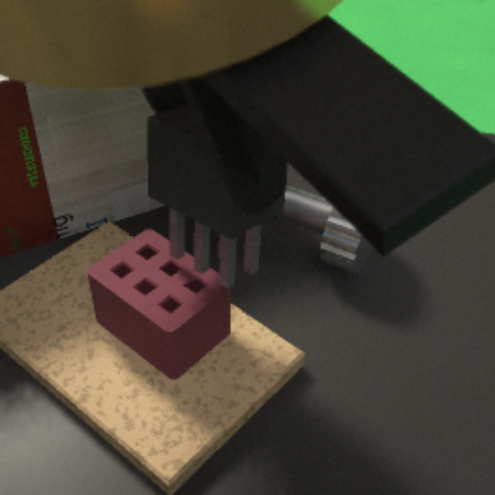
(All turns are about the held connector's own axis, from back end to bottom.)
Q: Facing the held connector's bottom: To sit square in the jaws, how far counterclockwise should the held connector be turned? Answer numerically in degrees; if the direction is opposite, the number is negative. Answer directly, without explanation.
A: 13
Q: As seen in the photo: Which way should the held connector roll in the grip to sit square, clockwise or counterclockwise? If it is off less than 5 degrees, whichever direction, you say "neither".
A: clockwise
